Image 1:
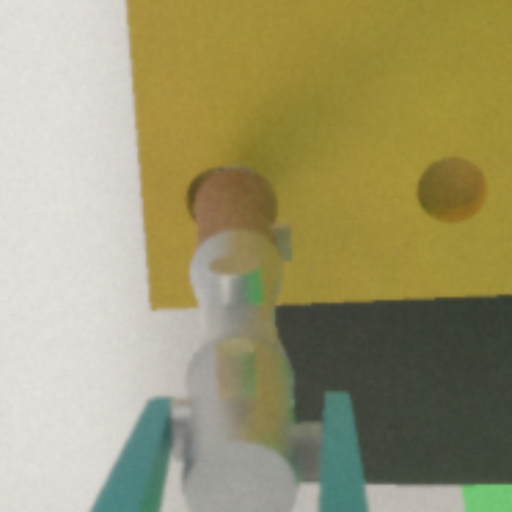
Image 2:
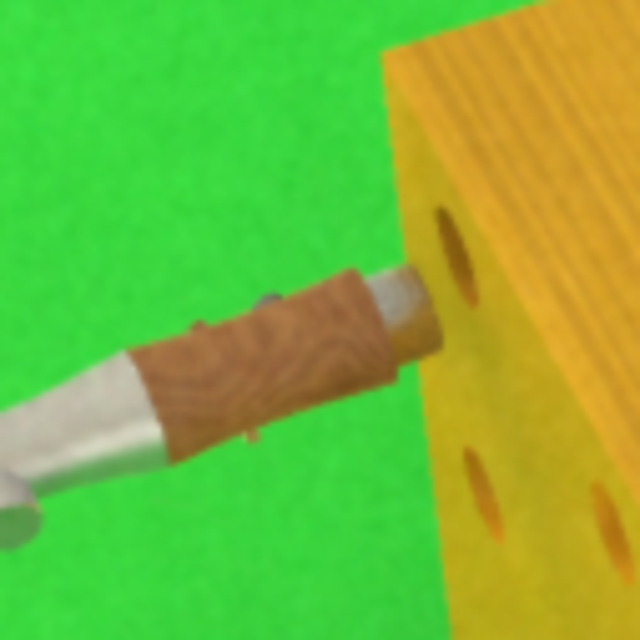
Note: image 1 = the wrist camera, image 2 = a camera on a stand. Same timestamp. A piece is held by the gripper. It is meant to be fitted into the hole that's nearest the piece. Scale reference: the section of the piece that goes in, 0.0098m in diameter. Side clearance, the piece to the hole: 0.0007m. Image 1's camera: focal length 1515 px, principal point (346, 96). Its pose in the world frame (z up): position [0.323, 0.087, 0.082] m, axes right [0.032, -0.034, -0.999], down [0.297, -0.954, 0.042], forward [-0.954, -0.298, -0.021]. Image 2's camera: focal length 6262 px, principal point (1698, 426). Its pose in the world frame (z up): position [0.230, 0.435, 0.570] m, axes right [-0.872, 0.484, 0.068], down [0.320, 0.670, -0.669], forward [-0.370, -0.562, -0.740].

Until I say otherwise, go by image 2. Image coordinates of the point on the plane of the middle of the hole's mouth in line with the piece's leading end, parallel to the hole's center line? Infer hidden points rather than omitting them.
(468, 292)

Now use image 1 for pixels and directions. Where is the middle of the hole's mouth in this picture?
(221, 200)

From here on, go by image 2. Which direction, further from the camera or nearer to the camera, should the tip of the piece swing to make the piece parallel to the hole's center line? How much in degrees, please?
Further, 2°

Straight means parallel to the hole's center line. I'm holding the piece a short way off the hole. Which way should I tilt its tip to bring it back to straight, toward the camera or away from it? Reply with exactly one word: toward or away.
away

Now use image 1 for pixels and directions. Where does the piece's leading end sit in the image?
(236, 194)

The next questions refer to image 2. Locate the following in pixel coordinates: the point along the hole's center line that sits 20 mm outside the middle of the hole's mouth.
(270, 318)

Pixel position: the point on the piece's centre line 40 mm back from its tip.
(49, 444)

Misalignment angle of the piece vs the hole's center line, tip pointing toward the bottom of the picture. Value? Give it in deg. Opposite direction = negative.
-2

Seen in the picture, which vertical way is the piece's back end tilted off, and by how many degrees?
Down, 2°

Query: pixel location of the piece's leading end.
(425, 306)

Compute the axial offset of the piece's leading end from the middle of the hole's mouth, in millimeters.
4.6 mm

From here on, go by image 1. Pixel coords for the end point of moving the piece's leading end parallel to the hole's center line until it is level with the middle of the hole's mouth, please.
(237, 184)

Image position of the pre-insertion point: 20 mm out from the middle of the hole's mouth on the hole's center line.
(214, 250)

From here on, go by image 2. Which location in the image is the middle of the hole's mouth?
(457, 257)

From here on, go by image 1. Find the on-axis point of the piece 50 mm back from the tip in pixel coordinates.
(238, 338)
